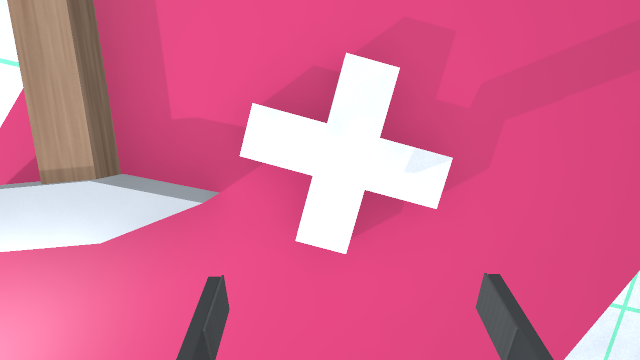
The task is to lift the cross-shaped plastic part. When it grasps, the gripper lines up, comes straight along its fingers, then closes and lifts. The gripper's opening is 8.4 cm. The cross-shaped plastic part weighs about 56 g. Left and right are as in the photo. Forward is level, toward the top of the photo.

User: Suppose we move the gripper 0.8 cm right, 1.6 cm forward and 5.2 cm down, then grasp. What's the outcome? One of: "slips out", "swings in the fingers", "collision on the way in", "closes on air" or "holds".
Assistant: holds

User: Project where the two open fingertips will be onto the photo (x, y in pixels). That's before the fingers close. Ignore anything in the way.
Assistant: (270, 211) and (450, 210)
